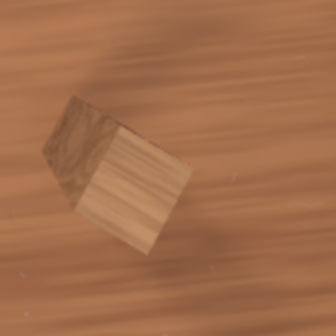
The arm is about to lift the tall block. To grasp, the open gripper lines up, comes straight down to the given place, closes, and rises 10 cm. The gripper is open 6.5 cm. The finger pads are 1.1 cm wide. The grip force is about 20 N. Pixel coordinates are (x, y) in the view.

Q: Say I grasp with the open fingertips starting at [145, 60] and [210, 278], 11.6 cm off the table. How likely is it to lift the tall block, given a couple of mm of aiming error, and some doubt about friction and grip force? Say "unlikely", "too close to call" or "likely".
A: unlikely
